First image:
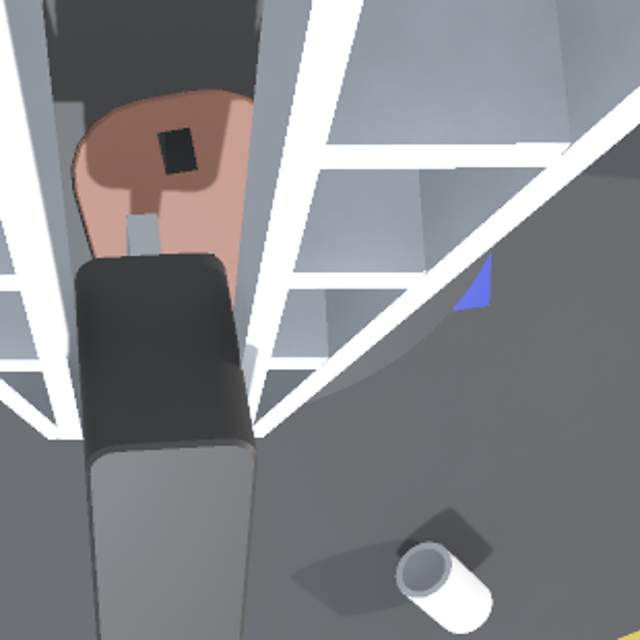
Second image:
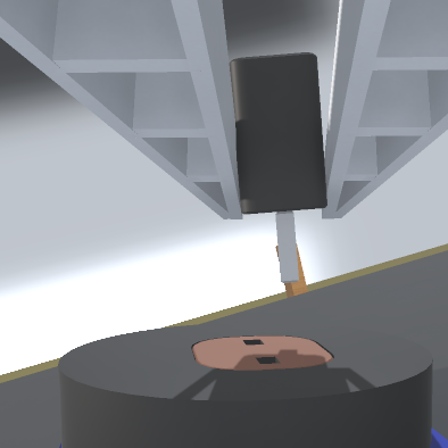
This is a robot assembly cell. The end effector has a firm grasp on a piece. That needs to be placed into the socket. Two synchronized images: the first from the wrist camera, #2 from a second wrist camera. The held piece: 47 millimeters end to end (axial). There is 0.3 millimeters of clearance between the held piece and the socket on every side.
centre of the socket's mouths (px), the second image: [260, 350]
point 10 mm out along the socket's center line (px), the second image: [259, 309]
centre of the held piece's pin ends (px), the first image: [142, 297]
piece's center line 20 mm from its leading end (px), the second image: [282, 192]
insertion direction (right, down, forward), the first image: [0.00, -0.78, 0.62]
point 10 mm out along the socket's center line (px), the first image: [192, 258]
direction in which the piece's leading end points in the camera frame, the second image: [0.08, 0.99, 0.11]
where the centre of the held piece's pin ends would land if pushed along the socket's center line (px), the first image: [142, 218]
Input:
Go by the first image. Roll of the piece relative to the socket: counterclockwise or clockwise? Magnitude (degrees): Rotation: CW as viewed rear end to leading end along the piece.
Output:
11° clockwise
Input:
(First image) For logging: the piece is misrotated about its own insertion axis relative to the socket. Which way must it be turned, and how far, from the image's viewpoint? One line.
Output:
counterclockwise 11 degrees
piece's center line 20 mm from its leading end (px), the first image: [153, 398]
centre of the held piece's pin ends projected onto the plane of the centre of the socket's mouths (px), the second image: [289, 350]
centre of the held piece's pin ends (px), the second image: [289, 276]
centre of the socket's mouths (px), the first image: [191, 215]
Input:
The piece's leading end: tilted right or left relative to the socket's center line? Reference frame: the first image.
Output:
left
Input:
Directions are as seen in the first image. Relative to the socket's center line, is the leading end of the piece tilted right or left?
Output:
left
